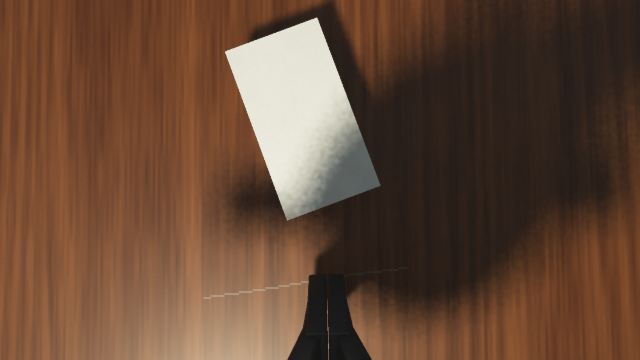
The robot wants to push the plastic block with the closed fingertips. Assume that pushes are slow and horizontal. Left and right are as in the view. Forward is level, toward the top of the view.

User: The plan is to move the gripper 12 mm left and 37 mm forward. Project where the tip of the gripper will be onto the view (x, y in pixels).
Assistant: (291, 186)

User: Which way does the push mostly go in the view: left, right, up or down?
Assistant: up

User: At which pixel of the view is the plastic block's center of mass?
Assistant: (303, 124)

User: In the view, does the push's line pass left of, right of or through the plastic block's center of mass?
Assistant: Left of it

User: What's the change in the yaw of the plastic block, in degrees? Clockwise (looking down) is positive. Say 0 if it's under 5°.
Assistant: 15
